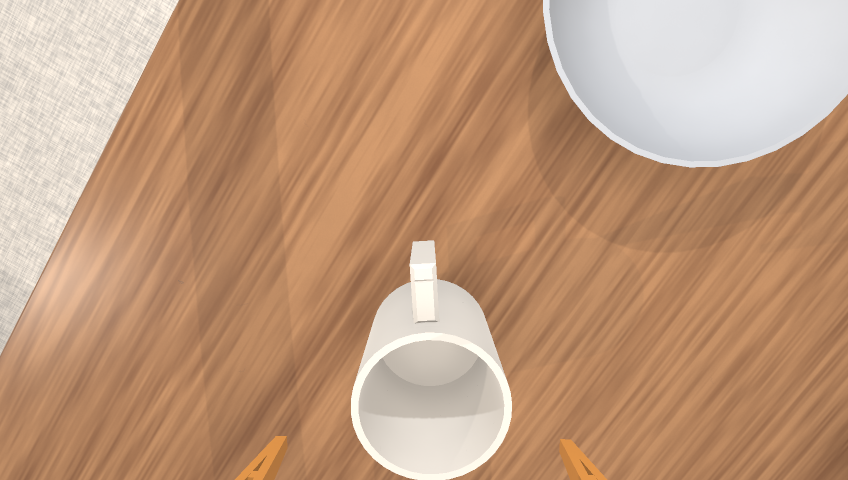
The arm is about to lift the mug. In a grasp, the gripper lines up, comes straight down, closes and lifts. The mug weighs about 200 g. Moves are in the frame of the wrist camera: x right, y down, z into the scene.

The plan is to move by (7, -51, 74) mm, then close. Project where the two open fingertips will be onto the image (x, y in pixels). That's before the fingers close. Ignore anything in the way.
(342, 277) and (531, 279)

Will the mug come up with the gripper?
Yes.

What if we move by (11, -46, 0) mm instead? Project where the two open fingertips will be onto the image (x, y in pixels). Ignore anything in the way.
(319, 307) and (591, 310)

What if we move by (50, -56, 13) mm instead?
(433, 276) and (686, 279)

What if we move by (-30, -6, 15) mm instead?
(219, 410) and (468, 413)

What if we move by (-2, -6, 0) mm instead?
(281, 423) and (554, 426)

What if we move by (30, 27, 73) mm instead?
(390, 434) and (580, 436)

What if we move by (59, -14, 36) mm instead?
(453, 371) and (678, 374)

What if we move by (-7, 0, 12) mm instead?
(277, 428) and (531, 431)
